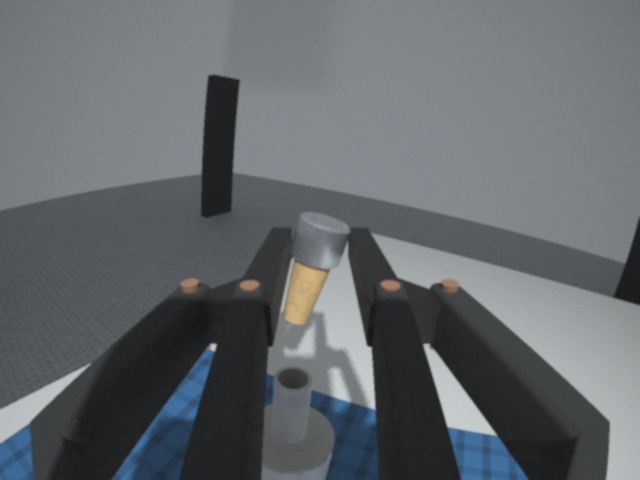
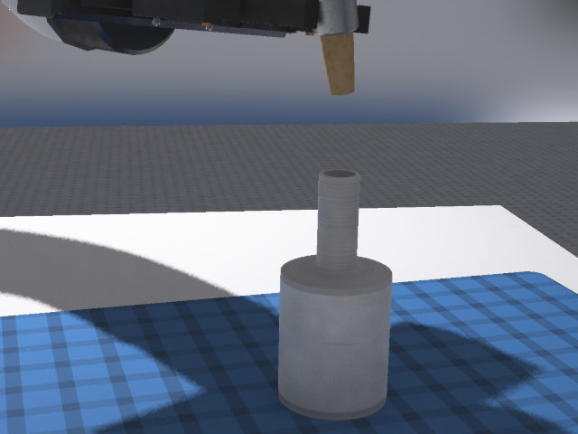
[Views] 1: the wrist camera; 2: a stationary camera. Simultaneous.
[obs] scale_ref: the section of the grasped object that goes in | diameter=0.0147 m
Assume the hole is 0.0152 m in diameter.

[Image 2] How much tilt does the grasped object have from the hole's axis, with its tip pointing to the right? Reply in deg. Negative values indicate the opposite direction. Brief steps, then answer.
Tip at (342, 91)
30 mm back along its center line: (335, 26)
If it were straight, that would be at (344, 24)
The difference has a component of 9.0 px to the left
At about 2.25 px/mm, that's 9.0 / 2.25 = 4.0 mm
Its top leans asin(4.0 / 30) = 8° that way, so its tip points to the right
Answer: 8

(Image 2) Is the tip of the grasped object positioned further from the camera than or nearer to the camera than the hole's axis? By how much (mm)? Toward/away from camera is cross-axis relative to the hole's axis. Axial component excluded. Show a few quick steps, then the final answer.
Image 2: tip at (342, 91), hole at (339, 173)
Image 1: tip at (295, 317), hole at (293, 378)
Let g be the gap along the axis, d the offset away from image 2's camera, and s the offset to the right in image 2
s ≈ 0.1 mm
In image 2 it looks 37.2 mm out along the axis: 0.98 g + 0.22 d = 37.2
In image 1 it looks 26.5 mm out along the axis: 0.72 g - 0.51 d + 0.46 s = 26.5
Solving: g = 37.7 mm, d = 1.3 mm
Answer: 1.3 mm further

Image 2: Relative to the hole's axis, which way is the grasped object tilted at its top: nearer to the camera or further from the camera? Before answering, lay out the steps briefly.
If it were straight, the grasped object would be seen about 82° from end-on
It's seen about 74° from end-on
Its top leans 82 - 74 = 8° nearer to the camera, so its tip points further from the camera
Answer: nearer
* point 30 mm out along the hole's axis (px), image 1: (297, 330)
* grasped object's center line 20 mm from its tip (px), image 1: (308, 276)
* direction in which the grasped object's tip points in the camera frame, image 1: [-0.29, 0.91, 0.29]
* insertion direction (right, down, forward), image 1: [-0.10, 0.94, 0.32]
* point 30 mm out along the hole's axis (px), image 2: (341, 109)
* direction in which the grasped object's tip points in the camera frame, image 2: [0.12, 0.91, 0.39]
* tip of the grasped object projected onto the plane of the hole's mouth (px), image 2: (339, 172)
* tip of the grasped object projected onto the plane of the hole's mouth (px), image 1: (290, 379)
